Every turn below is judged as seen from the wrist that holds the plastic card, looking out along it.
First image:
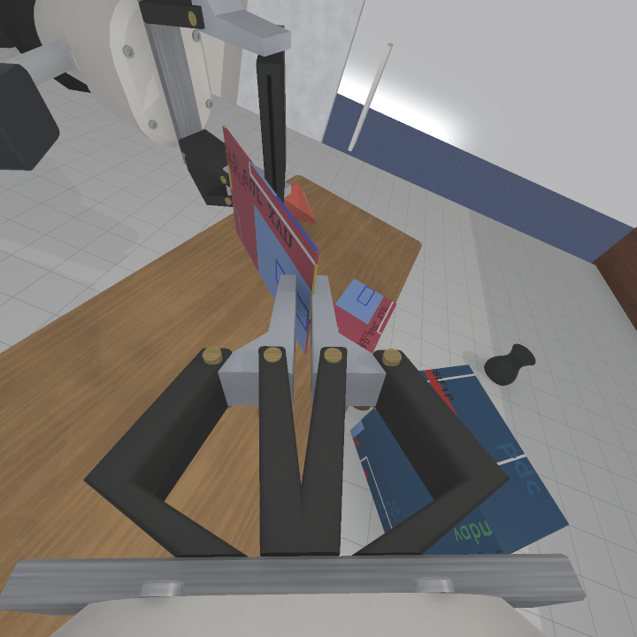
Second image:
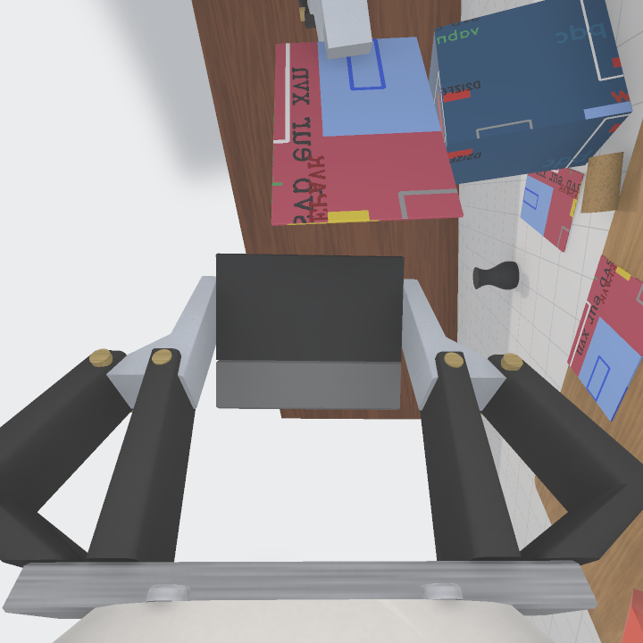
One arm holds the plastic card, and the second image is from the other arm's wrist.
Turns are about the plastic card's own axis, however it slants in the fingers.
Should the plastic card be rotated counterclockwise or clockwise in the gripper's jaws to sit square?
Counterclockwise

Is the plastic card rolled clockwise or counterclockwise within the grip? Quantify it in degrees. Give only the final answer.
3 degrees clockwise
